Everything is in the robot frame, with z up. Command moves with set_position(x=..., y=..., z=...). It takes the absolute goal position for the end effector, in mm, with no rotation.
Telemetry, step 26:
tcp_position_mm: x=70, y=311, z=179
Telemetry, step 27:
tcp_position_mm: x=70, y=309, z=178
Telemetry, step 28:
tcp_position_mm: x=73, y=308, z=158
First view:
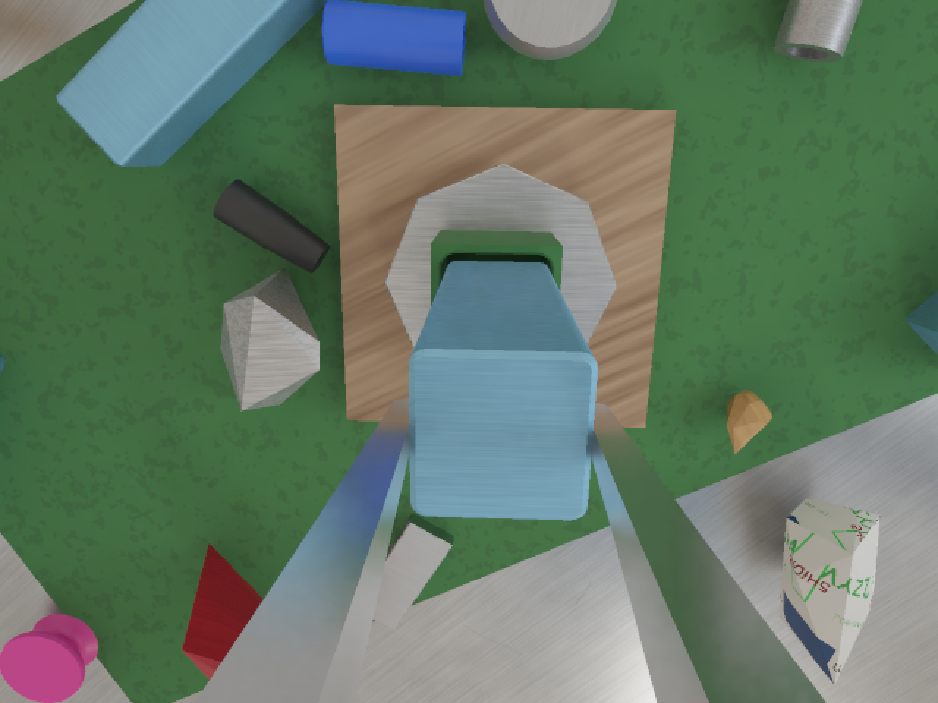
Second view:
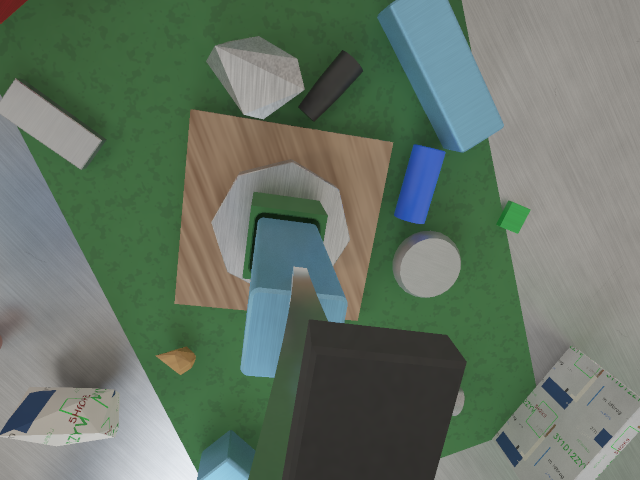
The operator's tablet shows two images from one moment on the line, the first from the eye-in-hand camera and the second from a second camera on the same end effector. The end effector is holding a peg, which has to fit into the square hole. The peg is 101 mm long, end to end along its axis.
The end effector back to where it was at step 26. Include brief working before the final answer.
Now at x=73, y=308, z=158
Move by x=-3, y=3, z=21
x: 73 - 3 = 70
y: 308 + 3 = 311
z: 158 + 21 = 179
=> set_position(x=70, y=311, z=179)

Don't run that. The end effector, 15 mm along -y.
set_position(x=73, y=293, z=158)
